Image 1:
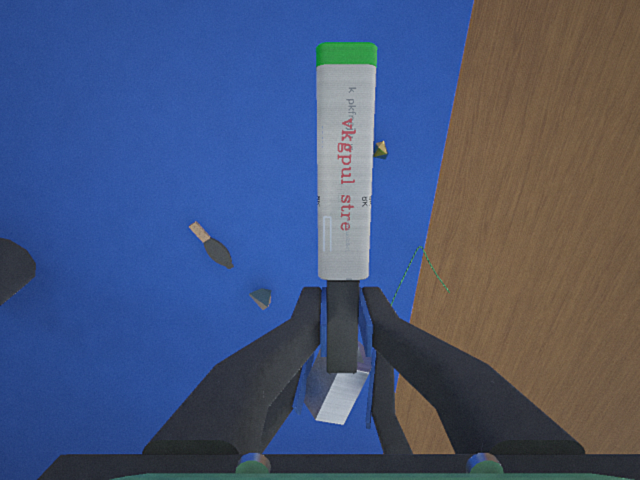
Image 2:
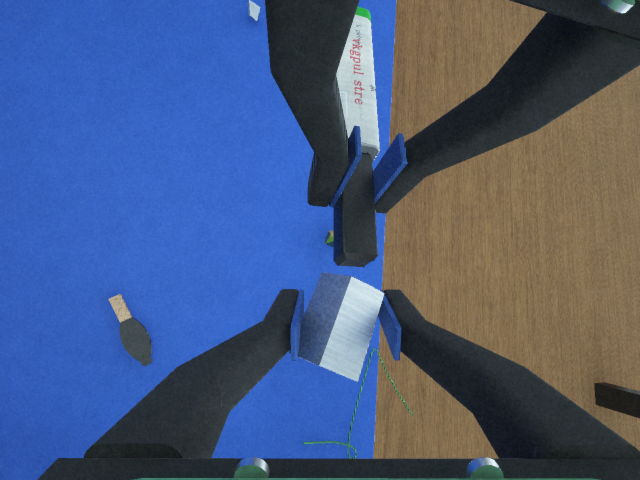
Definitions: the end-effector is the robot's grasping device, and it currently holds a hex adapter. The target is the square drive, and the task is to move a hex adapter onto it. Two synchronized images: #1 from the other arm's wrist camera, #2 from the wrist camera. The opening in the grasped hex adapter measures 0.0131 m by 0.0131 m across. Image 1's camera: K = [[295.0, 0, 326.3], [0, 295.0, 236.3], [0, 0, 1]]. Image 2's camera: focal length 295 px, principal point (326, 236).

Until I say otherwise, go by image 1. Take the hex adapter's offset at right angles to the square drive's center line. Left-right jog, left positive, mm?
3.6 mm
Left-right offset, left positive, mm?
-3.6 mm
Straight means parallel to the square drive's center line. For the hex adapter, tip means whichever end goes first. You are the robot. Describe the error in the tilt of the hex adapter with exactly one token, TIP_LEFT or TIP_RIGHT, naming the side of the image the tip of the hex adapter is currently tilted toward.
TIP_RIGHT
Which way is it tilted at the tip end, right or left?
right
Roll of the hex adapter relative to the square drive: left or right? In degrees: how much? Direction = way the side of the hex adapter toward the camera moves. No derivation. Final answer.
Right, 9°
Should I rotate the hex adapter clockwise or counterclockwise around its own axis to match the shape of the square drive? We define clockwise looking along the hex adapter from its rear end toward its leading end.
Counterclockwise
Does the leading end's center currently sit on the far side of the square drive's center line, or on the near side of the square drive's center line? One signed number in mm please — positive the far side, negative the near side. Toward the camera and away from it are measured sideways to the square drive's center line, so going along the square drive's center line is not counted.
18.1
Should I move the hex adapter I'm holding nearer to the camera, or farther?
I should move it nearer.
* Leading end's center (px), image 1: (349, 351)
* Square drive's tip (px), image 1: (341, 366)
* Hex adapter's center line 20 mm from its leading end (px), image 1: (334, 382)
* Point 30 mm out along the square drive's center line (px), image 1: (340, 422)
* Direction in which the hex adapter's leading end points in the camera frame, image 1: [0.36, -0.90, -0.24]
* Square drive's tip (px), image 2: (355, 263)
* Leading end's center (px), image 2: (352, 287)
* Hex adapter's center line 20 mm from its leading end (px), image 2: (335, 335)
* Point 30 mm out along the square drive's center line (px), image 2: (358, 354)
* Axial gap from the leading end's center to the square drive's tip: 5.2 mm
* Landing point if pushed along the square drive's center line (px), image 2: (352, 274)
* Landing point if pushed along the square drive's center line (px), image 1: (349, 341)
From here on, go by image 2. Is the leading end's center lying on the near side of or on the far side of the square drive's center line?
Far side
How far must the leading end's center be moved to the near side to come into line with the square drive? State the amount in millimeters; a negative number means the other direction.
18.4
